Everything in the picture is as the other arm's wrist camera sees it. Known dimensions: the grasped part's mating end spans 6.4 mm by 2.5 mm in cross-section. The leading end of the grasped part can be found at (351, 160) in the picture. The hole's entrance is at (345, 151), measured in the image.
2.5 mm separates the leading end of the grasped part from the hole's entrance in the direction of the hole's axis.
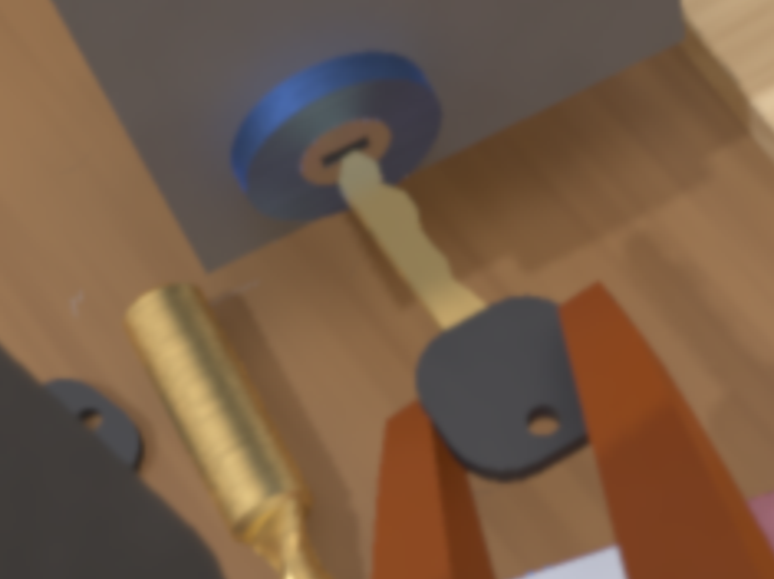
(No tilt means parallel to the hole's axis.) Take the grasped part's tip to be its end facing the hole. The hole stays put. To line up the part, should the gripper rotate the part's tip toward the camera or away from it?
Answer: Rotate the tip 2.2° toward the camera.
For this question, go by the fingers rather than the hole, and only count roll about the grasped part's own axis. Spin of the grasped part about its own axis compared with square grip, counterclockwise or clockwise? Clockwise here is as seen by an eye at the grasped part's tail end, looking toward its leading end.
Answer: clockwise
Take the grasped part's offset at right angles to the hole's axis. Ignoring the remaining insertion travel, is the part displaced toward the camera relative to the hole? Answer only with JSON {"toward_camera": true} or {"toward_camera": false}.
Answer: {"toward_camera": true}
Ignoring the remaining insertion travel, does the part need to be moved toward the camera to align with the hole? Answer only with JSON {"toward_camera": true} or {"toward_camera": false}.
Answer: {"toward_camera": false}
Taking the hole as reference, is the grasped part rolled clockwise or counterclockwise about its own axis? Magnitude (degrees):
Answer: Can't tell exactly from this view: probably between 25.0° clockwise and 4.0° counterclockwise. I'd look again from closer, or from another side.
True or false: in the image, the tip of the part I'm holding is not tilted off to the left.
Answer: False
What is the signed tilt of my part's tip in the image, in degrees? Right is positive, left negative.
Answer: -5.6°
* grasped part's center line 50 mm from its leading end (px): (562, 452)
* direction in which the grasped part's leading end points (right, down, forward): [-0.56, -0.72, 0.41]
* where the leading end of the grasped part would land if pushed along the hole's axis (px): (342, 145)
